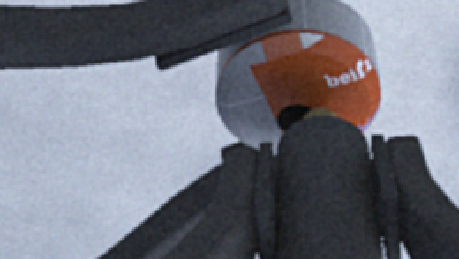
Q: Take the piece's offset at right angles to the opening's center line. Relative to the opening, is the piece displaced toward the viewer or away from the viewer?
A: Toward the viewer

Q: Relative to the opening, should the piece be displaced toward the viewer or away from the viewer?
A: Away from the viewer

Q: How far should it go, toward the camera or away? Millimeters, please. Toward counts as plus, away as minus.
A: -2 mm

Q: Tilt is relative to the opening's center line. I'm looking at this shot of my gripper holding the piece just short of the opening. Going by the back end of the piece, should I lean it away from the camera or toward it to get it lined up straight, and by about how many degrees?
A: Away from the camera, 7.6°

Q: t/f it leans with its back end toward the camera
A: true

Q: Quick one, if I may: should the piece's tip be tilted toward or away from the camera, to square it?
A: Toward

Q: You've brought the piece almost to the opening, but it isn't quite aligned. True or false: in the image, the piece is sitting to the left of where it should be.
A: False

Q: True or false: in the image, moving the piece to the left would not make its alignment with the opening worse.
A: True
